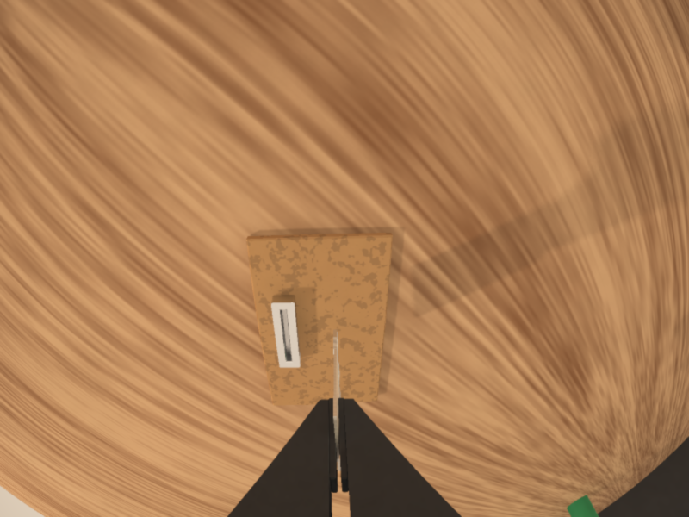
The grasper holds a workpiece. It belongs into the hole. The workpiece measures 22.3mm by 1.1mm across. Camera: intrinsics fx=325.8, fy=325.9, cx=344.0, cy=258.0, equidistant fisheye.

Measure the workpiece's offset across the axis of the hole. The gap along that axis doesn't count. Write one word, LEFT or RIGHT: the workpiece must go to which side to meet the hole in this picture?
LEFT

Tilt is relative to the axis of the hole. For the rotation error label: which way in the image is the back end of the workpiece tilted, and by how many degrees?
Left, 4.2°

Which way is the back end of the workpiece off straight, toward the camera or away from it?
Toward the camera, by 4.4°.

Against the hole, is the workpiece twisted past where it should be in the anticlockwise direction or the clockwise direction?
anticlockwise

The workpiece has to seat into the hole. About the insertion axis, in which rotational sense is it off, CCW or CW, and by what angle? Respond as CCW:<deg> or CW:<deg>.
CCW:2.3
